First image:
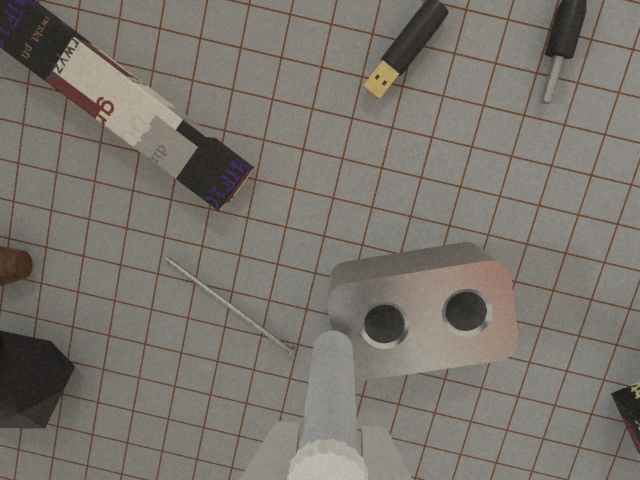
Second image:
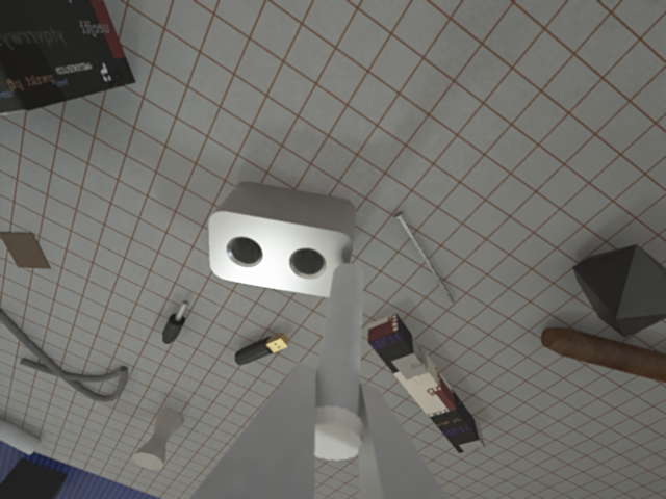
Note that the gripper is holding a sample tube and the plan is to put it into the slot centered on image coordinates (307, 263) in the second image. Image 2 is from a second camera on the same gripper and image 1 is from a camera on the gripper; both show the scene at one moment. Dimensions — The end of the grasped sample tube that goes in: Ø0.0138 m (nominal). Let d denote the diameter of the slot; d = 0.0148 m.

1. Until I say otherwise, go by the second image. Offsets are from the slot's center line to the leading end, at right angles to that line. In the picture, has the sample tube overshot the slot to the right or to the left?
It has overshot to the right.

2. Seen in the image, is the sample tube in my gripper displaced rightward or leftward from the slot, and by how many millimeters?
Rightward, 19.3 mm

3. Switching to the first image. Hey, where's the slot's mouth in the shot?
(384, 325)

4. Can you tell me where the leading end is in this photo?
(332, 348)

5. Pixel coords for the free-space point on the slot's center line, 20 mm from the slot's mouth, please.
(389, 346)

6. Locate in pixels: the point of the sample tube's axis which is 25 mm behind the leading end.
(331, 379)

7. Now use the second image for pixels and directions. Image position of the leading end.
(348, 275)

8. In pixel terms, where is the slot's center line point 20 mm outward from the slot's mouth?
(300, 290)

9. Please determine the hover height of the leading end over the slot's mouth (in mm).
6.8

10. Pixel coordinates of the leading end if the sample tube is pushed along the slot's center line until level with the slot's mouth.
(349, 266)

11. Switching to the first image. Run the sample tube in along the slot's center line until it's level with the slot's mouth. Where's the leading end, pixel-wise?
(333, 341)
